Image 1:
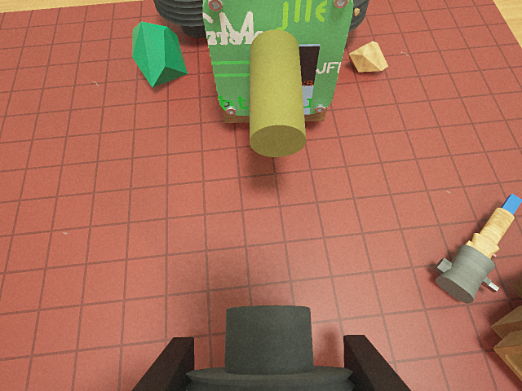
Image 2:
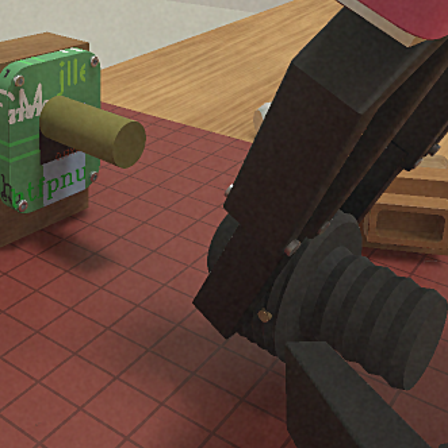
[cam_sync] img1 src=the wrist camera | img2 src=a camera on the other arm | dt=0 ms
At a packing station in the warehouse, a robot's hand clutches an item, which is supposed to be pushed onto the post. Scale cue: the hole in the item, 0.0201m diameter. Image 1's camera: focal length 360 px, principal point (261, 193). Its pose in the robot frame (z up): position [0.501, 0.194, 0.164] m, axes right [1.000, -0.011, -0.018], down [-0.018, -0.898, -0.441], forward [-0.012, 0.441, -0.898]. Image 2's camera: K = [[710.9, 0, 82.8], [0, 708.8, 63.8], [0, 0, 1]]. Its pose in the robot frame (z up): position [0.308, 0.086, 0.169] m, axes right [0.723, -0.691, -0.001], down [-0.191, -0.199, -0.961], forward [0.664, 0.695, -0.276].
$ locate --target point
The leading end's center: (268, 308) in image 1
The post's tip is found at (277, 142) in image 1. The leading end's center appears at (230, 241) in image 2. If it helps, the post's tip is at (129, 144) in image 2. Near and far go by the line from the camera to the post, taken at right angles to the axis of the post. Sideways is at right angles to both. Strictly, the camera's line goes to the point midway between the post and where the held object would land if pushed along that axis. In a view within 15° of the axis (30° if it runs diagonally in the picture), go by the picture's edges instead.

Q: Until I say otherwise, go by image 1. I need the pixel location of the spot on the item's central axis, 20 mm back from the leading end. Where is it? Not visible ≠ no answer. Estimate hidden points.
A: (269, 375)
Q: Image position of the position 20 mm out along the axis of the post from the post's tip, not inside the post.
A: (279, 193)
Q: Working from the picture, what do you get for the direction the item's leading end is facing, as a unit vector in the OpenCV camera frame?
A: [-0.01, -0.93, 0.37]
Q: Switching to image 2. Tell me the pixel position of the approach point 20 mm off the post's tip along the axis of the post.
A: (168, 159)
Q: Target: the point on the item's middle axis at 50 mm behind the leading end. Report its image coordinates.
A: (365, 312)
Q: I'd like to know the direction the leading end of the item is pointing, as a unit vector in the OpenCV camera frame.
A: [-0.69, -0.27, 0.67]
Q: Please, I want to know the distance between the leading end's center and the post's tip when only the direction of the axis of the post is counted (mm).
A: 53 mm
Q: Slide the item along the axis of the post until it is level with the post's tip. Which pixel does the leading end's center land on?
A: (121, 192)
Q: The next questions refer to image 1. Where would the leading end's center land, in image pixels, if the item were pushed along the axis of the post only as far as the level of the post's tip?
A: (265, 170)
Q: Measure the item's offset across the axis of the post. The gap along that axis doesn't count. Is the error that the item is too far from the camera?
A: Yes
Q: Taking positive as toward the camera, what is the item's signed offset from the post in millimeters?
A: -20 mm
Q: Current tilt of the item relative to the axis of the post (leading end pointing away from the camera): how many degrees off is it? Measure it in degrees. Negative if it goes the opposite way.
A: -4
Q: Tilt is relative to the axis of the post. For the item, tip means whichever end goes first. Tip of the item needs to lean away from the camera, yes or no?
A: Yes
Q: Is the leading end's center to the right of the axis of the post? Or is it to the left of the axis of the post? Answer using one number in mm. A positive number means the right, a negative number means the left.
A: -5
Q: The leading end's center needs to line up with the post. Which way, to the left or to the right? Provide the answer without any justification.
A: right
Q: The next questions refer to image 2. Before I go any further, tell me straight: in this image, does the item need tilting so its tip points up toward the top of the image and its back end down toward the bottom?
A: No
